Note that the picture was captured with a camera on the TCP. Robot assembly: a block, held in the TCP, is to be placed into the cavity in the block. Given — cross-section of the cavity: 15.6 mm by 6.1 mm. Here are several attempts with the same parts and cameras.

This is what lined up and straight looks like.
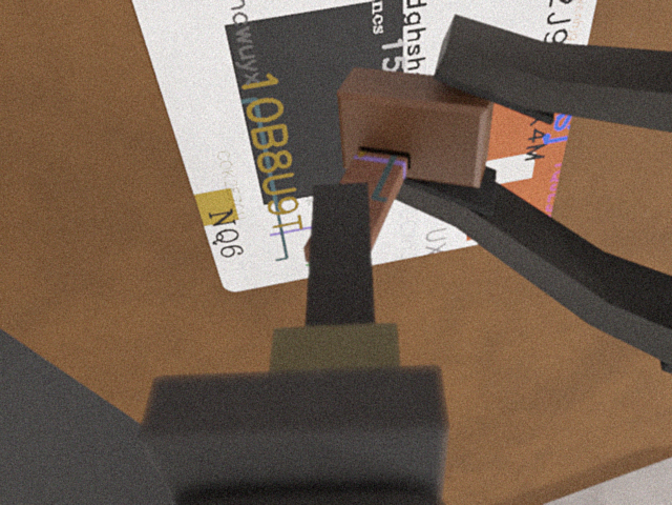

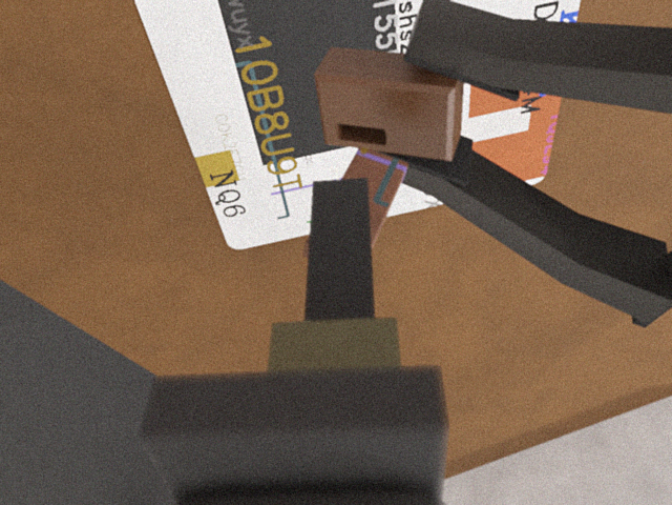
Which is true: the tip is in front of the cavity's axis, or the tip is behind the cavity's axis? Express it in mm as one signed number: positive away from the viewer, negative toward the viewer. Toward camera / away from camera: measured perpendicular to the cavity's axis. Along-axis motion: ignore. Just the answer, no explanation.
-5.1
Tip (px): (382, 161)

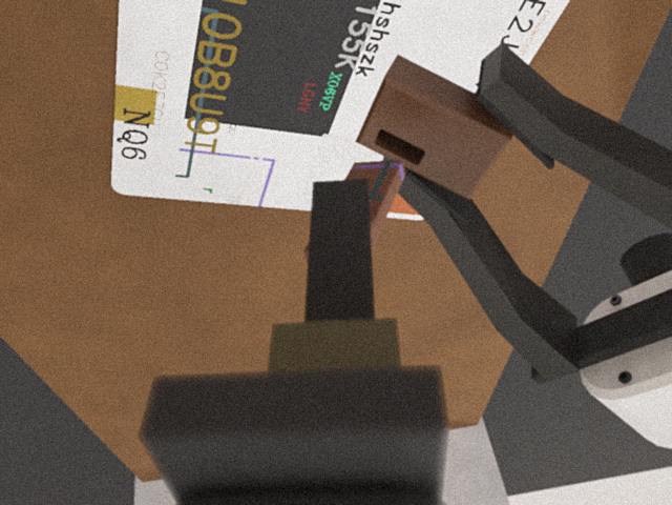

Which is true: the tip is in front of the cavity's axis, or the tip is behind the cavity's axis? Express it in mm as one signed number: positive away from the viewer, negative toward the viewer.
-1.2
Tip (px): (379, 168)

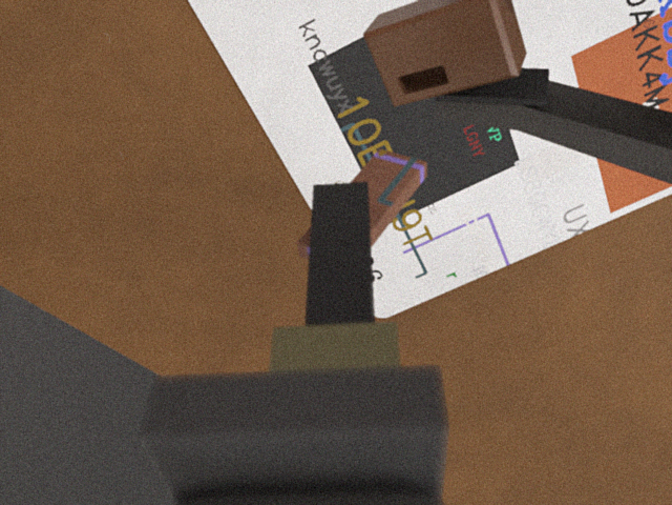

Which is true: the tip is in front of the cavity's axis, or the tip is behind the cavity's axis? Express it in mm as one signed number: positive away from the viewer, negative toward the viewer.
6.1
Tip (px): (403, 162)

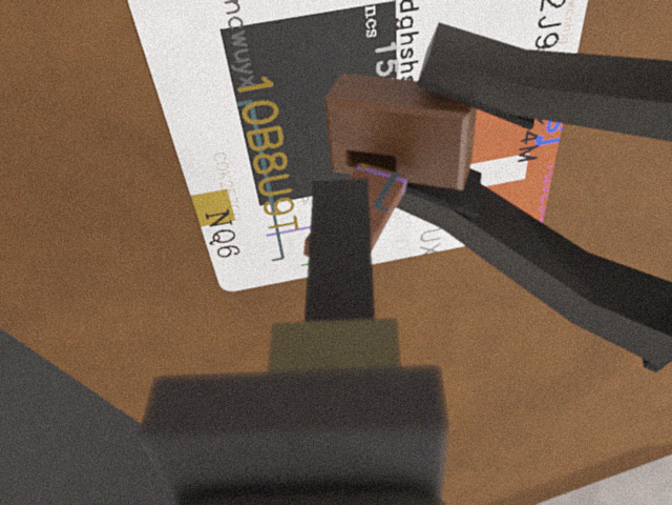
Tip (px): (382, 176)

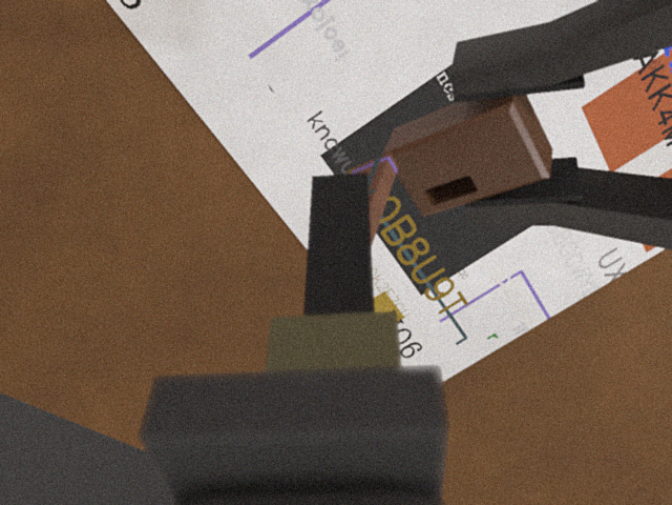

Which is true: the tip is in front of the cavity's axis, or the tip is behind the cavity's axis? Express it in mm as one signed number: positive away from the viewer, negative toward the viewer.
-3.1
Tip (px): (372, 168)

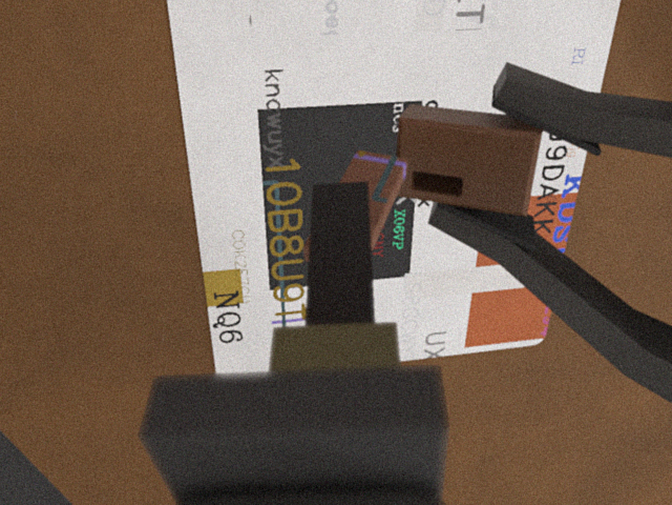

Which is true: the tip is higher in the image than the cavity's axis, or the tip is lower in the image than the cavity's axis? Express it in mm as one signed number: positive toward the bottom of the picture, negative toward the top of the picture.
-9.6
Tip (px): (382, 161)

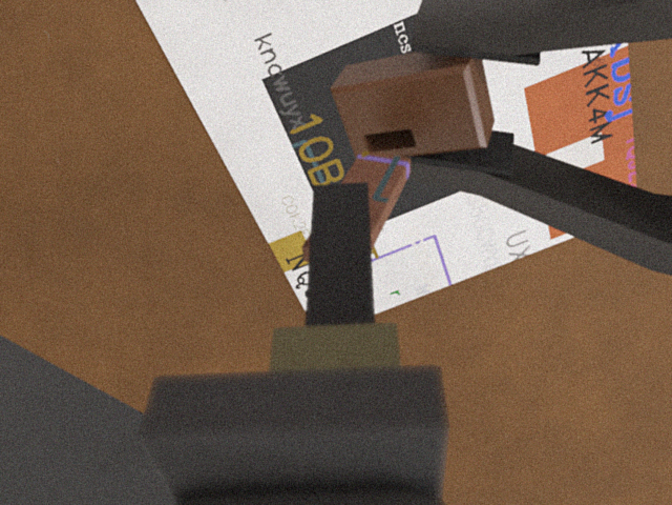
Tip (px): (385, 161)
